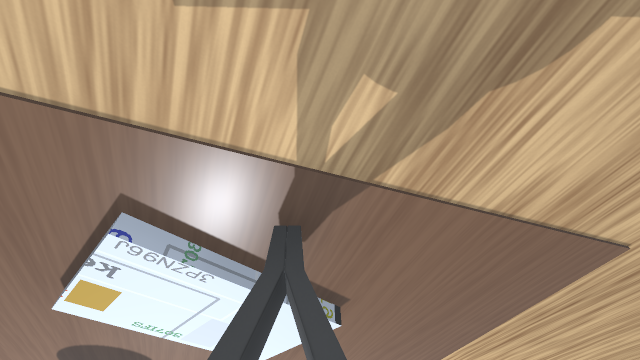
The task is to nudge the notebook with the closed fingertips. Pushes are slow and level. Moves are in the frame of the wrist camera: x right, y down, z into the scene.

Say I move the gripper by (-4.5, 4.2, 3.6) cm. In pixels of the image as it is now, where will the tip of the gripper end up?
(219, 298)

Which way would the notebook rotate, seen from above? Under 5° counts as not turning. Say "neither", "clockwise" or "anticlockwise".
neither

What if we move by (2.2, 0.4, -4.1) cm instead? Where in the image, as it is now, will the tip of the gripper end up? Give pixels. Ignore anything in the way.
(340, 275)

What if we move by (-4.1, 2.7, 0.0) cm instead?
(202, 298)
